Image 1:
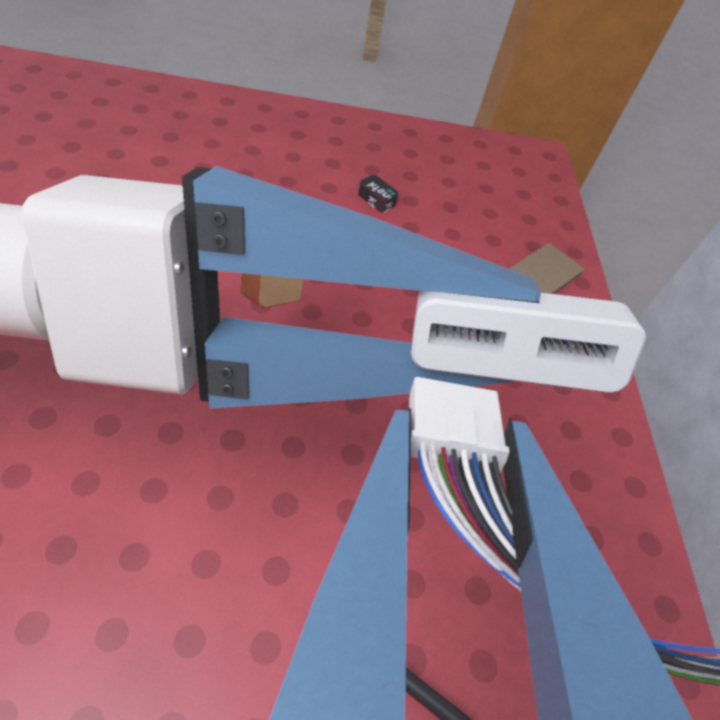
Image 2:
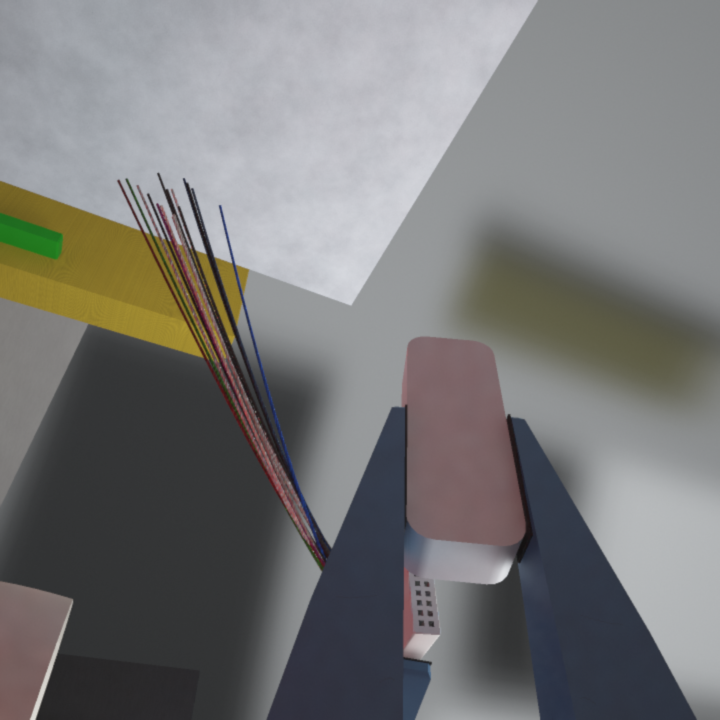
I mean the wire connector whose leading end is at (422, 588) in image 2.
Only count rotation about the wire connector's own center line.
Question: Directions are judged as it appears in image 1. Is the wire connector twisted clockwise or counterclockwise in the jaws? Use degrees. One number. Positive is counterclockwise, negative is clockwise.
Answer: -6
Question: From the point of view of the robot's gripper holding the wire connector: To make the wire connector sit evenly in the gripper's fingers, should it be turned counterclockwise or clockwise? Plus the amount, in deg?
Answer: Counterclockwise, 6°
